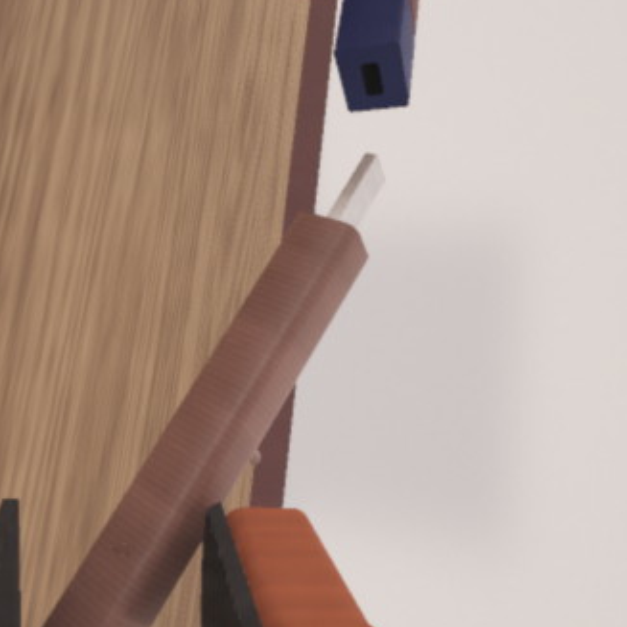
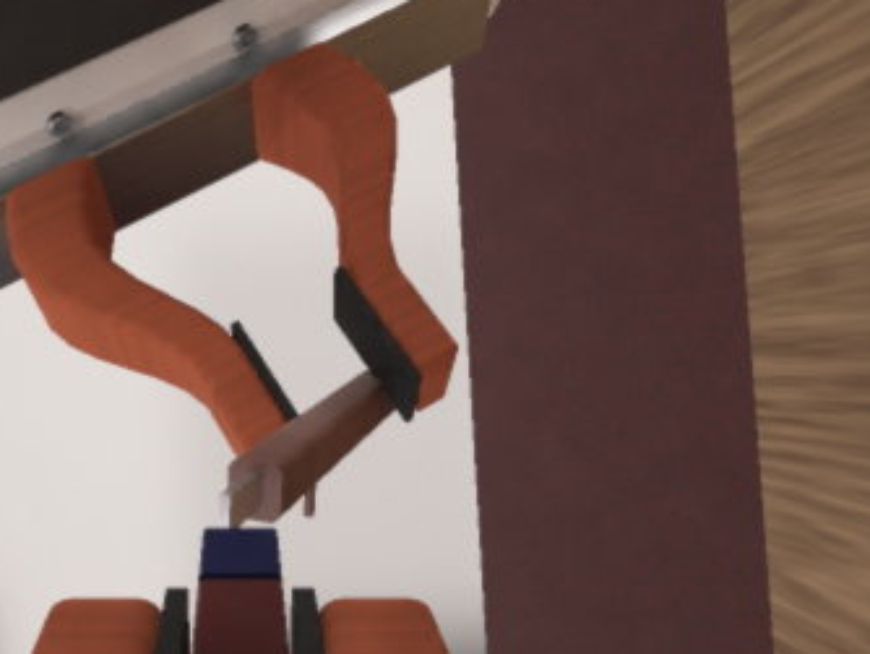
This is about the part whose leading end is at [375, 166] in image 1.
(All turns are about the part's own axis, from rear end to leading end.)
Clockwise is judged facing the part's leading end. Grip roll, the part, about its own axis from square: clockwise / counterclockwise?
clockwise
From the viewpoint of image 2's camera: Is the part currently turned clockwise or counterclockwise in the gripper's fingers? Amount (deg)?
clockwise, 34°
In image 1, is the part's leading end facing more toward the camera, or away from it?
away
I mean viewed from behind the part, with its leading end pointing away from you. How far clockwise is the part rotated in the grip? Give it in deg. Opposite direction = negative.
-34
